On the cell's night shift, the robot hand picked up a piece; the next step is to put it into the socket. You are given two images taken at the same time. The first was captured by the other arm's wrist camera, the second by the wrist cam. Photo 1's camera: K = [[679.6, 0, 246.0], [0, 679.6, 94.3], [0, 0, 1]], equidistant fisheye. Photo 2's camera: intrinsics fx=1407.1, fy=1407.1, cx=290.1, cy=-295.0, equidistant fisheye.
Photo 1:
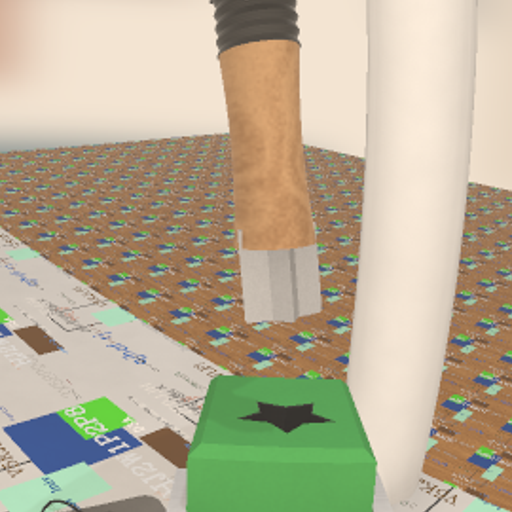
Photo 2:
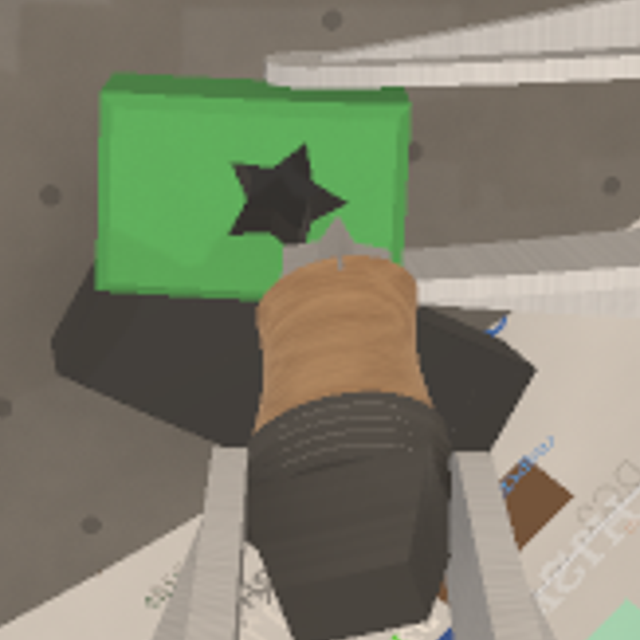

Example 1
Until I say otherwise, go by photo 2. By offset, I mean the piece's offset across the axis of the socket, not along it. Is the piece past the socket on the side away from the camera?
Yes

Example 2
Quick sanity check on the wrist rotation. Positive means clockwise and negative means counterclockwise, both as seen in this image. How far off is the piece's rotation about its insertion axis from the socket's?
-18°

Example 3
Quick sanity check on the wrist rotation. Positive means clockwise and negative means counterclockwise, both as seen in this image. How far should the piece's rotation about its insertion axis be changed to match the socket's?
18°

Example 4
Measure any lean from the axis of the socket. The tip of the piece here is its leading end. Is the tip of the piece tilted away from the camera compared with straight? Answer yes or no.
no

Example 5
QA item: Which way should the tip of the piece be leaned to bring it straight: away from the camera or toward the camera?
The tip should be leaned 7° away from the camera.

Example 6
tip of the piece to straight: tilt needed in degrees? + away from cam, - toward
+7°

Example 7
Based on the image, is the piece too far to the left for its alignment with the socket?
No

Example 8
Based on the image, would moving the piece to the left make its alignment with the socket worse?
No
